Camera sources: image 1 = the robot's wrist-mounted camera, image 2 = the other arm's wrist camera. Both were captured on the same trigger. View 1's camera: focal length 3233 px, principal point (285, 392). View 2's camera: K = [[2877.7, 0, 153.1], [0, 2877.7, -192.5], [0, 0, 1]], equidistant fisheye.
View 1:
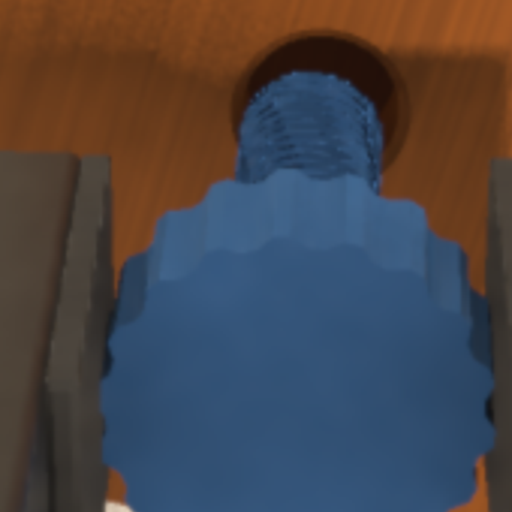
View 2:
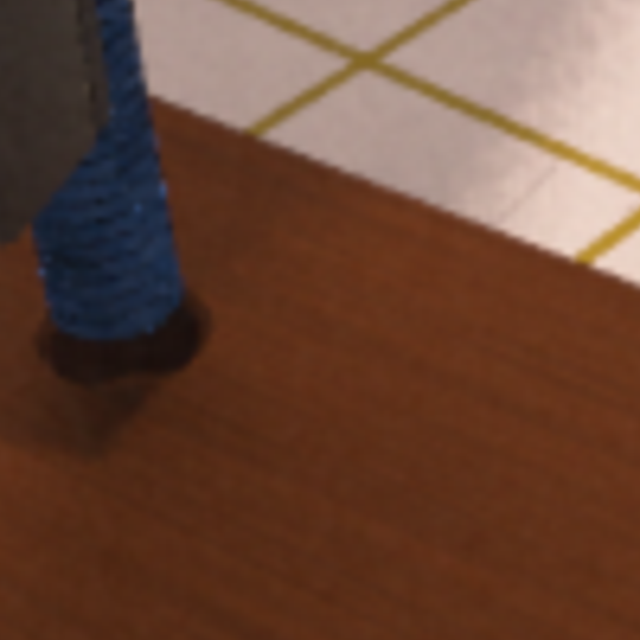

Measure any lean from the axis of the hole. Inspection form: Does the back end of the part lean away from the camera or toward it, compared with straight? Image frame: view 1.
The back end leans 3° away from the camera.

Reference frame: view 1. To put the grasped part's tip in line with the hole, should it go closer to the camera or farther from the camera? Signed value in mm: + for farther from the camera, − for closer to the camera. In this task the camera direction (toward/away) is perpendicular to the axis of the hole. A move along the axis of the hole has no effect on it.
-0.6

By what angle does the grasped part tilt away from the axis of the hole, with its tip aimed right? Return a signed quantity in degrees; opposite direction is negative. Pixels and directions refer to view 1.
1

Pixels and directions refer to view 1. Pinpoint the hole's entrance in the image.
(320, 113)

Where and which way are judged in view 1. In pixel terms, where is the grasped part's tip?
(310, 133)

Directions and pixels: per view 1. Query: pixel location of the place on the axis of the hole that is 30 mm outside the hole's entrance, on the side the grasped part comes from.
(321, 347)

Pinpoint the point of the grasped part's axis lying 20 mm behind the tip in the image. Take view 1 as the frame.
(301, 300)

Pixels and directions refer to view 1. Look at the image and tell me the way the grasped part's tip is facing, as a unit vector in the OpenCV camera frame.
[0.03, -0.49, 0.87]

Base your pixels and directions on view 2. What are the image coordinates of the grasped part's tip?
(116, 303)

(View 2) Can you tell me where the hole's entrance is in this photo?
(124, 331)

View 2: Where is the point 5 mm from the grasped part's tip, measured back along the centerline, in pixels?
(102, 231)

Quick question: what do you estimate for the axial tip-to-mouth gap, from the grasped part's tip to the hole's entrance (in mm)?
1.5

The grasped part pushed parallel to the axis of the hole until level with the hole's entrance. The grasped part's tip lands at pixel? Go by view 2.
(119, 323)

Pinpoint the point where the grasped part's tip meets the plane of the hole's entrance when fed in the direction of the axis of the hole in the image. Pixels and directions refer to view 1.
(310, 123)
